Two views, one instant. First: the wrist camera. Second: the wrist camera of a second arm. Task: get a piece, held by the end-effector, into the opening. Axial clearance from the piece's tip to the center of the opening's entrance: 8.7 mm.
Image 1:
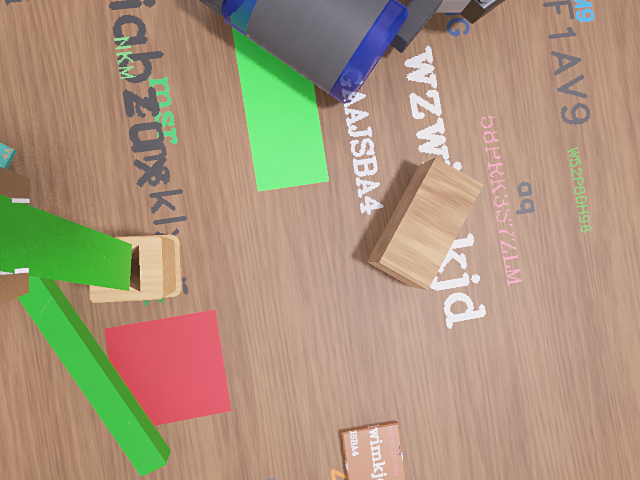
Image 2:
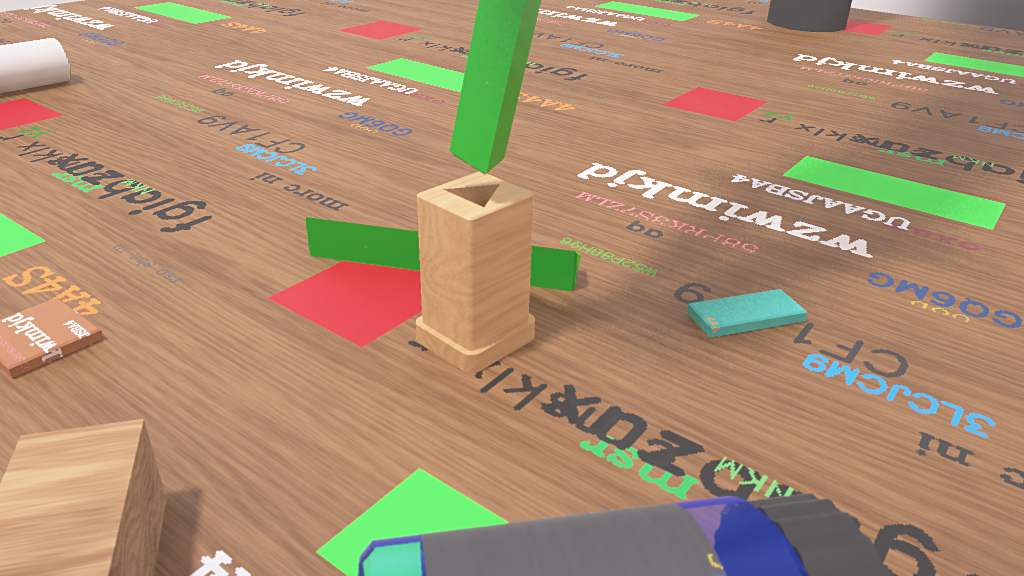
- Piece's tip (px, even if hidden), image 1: (118, 267)
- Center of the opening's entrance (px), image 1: (125, 269)
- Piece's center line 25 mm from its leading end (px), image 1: (86, 259)
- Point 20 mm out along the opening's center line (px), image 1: (113, 270)
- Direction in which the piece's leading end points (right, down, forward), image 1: [0.04, 0.15, 0.99]
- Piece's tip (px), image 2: (479, 164)
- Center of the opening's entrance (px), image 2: (475, 193)
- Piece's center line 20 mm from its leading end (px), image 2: (494, 93)
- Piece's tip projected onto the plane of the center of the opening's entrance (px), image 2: (479, 193)
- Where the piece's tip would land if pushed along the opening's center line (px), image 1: (123, 267)

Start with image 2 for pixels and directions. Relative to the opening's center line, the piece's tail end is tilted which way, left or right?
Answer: Right

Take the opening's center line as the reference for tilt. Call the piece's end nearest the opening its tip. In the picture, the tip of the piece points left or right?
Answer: left

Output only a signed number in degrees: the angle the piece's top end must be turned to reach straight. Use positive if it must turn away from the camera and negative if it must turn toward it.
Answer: -2

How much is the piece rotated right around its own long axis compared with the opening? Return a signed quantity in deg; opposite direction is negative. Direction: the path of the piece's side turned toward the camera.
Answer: -4

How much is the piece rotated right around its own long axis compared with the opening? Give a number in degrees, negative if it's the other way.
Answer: -4
